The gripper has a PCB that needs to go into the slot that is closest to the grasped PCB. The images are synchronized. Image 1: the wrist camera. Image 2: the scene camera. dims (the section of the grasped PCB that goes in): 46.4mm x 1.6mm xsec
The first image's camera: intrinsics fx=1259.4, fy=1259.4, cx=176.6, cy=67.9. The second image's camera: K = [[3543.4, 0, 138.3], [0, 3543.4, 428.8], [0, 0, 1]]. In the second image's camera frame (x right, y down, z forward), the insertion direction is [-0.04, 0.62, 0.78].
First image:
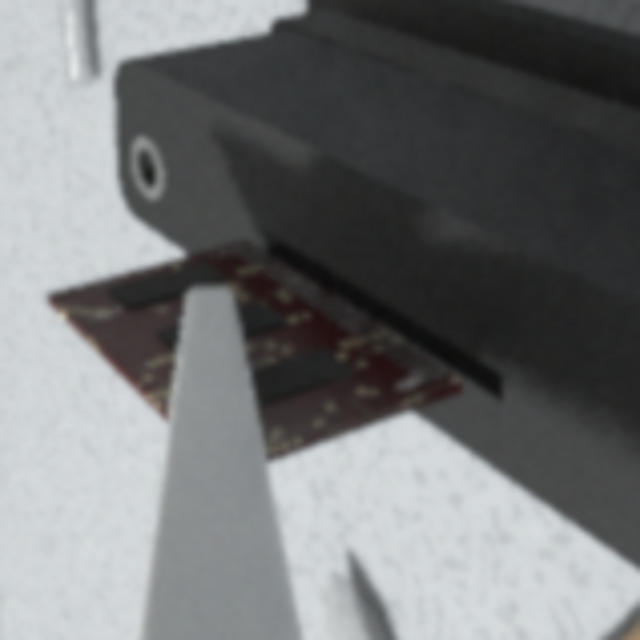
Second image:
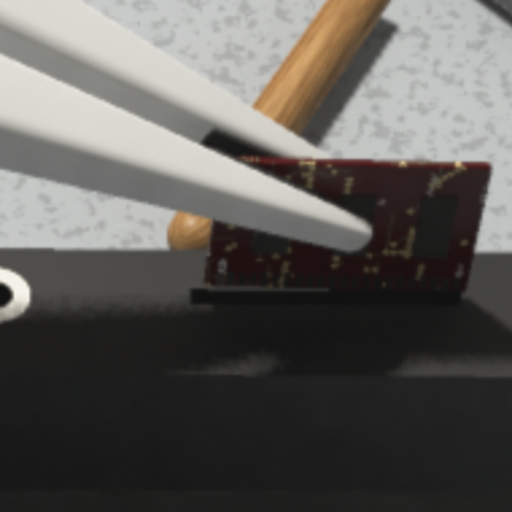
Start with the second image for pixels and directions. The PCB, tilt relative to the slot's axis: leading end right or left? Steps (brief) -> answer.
Leading end at (335, 286)
30 mm back along its center line: (355, 169)
If it were straight, that would be at (349, 170)
The difference has a component of 5.6 px right
At about 5.9 px/mm, that's 5.6 / 5.9 = 0.9 mm
Its back end leans asin(0.9 / 30) = 2° that way, so its leading end points left
Answer: left
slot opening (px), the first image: (368, 305)
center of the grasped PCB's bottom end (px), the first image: (343, 306)
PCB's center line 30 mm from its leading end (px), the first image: (135, 370)
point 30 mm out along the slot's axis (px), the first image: (167, 370)
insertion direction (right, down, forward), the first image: [0.86, -0.17, 0.48]
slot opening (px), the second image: (326, 297)
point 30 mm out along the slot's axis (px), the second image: (340, 182)
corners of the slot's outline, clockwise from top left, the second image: (189, 288), (461, 290), (463, 306), (190, 304)
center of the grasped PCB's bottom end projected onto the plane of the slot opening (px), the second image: (333, 297)
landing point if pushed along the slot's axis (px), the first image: (361, 300)
